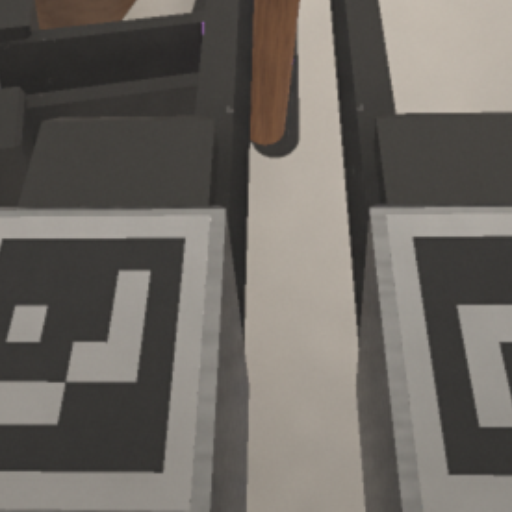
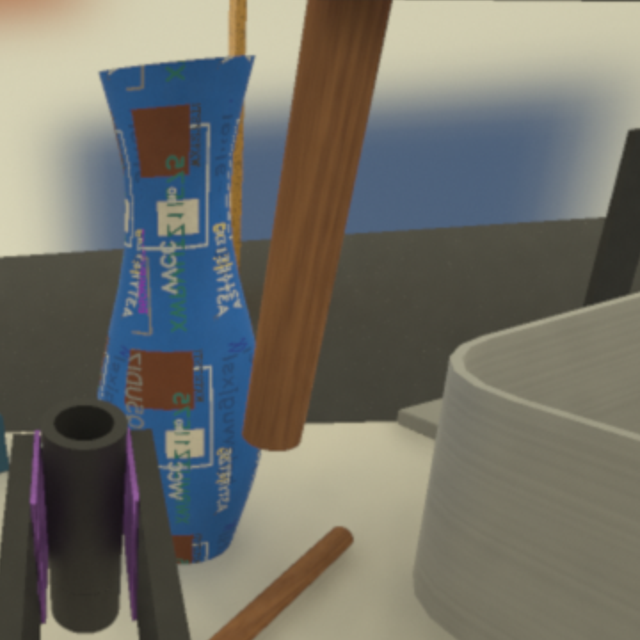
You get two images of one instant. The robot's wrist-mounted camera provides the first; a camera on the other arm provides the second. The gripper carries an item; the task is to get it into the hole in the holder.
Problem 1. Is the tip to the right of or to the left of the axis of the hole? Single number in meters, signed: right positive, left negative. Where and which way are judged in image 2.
0.024

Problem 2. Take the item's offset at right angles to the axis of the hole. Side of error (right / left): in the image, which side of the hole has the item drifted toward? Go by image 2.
Right

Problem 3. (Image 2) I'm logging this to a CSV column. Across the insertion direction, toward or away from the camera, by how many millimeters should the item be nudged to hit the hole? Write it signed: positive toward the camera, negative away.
-2

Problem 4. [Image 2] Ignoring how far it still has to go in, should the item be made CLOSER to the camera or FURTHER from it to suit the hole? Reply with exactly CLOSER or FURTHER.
FURTHER

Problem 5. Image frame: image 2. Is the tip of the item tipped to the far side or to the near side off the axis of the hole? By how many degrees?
6 degrees to the near side

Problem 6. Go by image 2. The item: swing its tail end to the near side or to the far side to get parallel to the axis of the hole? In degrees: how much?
6 degrees to the near side
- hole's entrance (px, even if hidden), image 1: [269, 28]
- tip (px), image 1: [264, 126]
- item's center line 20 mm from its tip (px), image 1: [271, 54]
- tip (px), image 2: [271, 436]
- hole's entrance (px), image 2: [84, 422]
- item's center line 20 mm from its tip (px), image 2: [299, 281]
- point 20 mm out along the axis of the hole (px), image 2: [83, 282]
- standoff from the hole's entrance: 0.002 m
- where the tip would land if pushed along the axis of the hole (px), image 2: [269, 446]
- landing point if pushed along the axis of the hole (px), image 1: [264, 131]
